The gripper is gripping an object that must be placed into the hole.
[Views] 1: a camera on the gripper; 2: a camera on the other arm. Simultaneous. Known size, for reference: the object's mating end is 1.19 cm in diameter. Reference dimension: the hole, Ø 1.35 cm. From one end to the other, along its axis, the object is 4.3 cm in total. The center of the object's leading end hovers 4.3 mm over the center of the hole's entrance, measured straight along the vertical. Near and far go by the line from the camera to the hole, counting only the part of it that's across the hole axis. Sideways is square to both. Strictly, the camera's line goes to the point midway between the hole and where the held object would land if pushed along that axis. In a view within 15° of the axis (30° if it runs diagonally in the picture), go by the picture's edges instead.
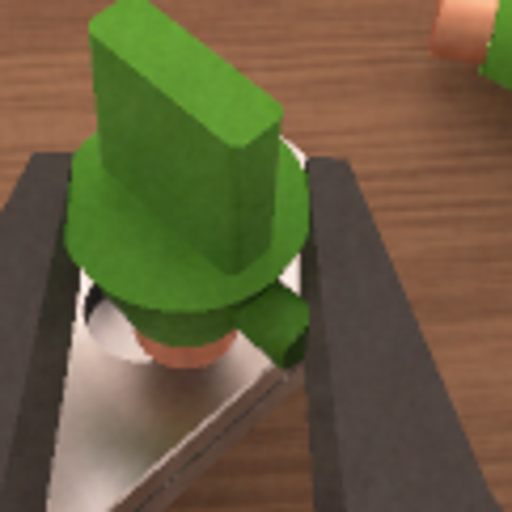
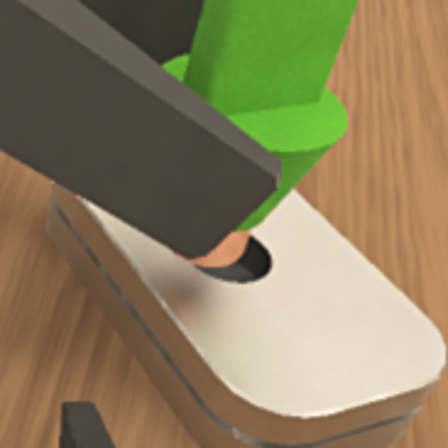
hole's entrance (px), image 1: [141, 309]
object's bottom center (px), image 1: [185, 323]
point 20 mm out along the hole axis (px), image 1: [141, 210]
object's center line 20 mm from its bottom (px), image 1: [184, 221]
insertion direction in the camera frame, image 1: [-0.05, 0.61, 0.79]
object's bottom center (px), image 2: [200, 241]
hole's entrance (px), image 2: [227, 253]
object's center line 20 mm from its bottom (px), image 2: [241, 122]
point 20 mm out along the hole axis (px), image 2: [268, 142]
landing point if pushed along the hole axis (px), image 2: [193, 264]
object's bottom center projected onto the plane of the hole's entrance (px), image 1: [185, 342]

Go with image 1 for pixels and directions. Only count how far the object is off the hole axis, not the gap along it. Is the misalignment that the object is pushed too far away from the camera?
No

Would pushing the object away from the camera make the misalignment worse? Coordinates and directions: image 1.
No
